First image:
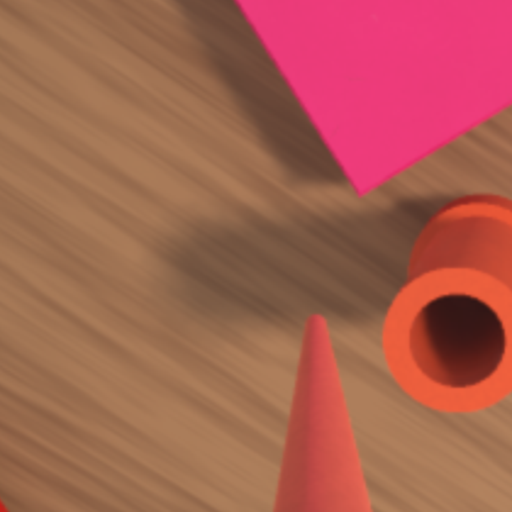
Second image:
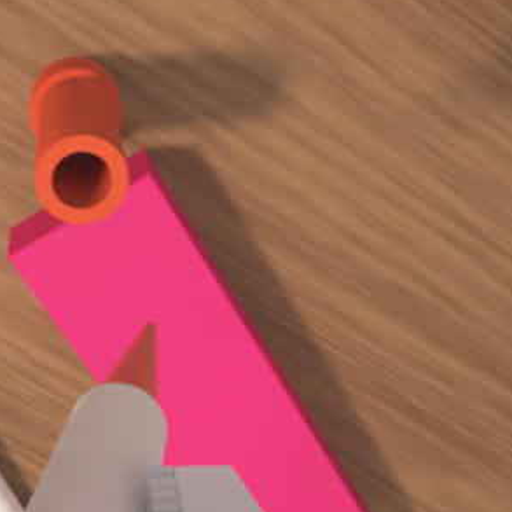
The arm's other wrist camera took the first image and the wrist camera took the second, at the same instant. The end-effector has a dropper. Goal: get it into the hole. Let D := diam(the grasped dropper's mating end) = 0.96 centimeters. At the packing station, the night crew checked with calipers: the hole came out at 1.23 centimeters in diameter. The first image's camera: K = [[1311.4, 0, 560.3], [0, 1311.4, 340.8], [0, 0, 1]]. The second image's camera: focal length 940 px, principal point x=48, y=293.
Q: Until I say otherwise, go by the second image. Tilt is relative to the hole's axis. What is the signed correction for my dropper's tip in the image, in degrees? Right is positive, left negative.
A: -8°
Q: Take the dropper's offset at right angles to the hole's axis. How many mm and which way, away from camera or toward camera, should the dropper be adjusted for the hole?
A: 12.7 mm toward the camera.
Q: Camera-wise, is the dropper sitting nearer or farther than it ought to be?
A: farther
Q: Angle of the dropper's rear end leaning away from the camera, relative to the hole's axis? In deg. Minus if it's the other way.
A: -15
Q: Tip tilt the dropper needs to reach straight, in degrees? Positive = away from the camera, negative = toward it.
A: -15°
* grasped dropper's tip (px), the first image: x=315, y=323
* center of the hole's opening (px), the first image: x=457, y=341
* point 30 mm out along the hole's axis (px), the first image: x=436, y=406
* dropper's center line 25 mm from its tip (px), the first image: x=320, y=464
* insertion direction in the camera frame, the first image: [0.00, -0.23, 0.97]
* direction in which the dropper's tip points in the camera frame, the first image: [-0.18, -0.45, 0.88]
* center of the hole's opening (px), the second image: x=81, y=180
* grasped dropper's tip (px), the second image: x=150, y=327
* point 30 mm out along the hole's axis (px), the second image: x=86, y=239
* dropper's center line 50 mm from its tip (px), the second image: x=116, y=435
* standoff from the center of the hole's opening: 41.6 mm
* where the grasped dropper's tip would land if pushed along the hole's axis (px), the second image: x=131, y=231
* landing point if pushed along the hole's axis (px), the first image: x=375, y=252
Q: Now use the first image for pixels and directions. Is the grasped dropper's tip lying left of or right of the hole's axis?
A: left
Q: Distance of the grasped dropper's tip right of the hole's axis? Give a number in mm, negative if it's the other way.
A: -10.1
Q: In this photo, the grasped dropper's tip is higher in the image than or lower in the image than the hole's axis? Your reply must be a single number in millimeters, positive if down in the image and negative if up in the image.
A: -11.4
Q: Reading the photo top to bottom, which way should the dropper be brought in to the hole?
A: Toward the bottom
